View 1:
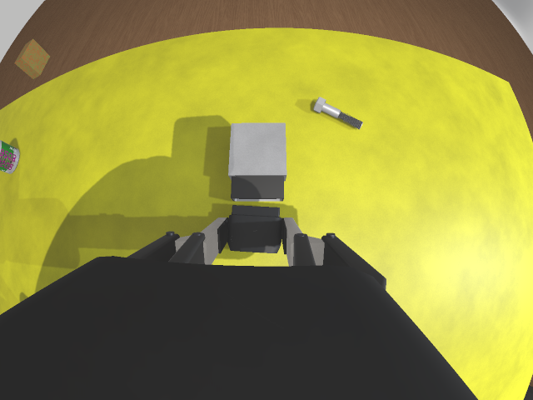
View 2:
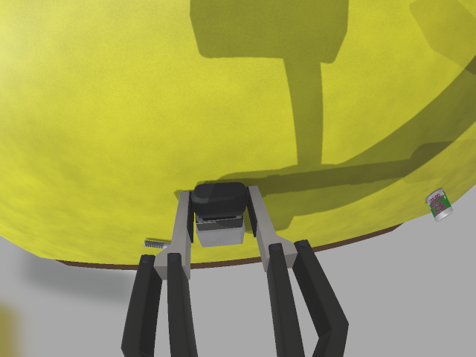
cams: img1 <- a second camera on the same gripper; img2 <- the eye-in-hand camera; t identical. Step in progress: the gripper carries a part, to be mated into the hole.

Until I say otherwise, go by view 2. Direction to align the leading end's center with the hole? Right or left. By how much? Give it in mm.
left, 0.9 mm

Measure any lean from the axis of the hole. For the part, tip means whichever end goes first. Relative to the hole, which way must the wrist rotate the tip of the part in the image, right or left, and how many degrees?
Right, 3 degrees

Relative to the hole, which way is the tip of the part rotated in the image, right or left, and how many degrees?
Left, 3 degrees
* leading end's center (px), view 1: (256, 207)
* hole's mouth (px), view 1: (257, 199)
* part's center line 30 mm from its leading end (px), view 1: (253, 249)
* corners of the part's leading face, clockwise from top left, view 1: (232, 204), (280, 207), (279, 209), (233, 206)
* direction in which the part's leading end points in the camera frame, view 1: [0.05, -0.98, 0.19]
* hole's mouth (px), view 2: (218, 214)
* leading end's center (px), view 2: (219, 212)
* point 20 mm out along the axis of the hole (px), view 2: (217, 202)
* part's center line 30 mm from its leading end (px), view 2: (220, 191)
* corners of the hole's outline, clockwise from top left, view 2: (197, 211), (239, 208), (241, 217), (197, 221)
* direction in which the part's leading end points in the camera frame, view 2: [-0.08, 0.58, 0.81]
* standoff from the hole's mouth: 5.3 mm
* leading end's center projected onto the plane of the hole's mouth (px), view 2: (220, 215)
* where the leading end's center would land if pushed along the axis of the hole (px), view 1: (256, 199)
